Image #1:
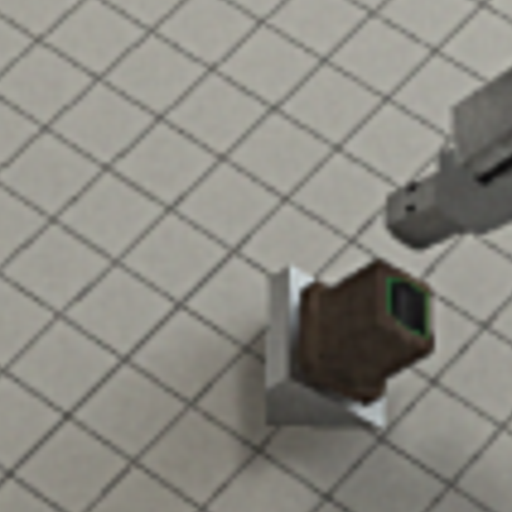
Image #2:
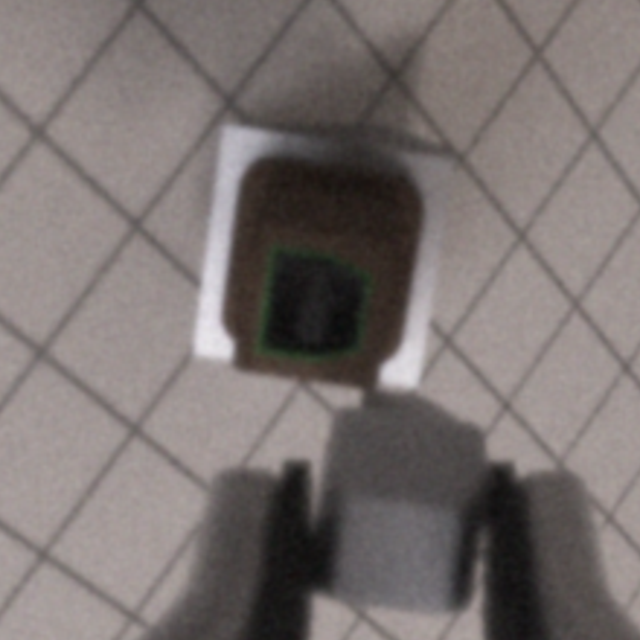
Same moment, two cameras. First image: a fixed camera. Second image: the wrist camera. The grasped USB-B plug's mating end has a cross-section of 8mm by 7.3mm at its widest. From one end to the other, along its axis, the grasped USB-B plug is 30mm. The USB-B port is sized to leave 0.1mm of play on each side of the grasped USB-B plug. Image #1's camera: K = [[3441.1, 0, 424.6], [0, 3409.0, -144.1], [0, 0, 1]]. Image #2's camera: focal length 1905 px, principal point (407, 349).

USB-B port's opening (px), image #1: (406, 304)
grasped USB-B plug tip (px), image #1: (401, 220)
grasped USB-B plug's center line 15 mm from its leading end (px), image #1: (474, 188)
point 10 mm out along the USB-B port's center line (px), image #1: (453, 276)
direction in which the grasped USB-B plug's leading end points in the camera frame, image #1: [-0.72, 0.38, 0.58]
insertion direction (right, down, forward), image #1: [-0.70, 0.49, 0.53]
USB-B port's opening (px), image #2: (315, 307)
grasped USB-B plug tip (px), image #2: (403, 443)
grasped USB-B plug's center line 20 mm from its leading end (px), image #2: (399, 512)
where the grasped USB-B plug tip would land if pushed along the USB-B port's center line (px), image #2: (403, 412)
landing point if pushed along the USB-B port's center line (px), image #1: (367, 241)

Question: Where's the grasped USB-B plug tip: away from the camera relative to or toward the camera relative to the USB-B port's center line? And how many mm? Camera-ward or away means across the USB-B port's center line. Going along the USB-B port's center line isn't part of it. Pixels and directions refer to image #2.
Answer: 8.3 mm away

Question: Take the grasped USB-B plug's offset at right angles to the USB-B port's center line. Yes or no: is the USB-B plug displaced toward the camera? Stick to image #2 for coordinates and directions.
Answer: No

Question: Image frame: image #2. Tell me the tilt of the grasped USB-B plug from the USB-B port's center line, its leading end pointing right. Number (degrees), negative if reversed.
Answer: 1

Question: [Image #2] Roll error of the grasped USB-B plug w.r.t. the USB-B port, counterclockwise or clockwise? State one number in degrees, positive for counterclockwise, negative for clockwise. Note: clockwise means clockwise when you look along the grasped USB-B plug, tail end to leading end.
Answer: 1

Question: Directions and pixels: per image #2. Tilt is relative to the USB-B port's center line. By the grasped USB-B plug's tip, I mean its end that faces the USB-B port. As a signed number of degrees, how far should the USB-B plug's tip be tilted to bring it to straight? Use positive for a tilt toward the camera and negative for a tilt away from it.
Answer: +7°

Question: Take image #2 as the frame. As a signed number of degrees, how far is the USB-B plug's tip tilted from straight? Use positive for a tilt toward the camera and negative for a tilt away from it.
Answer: -7°
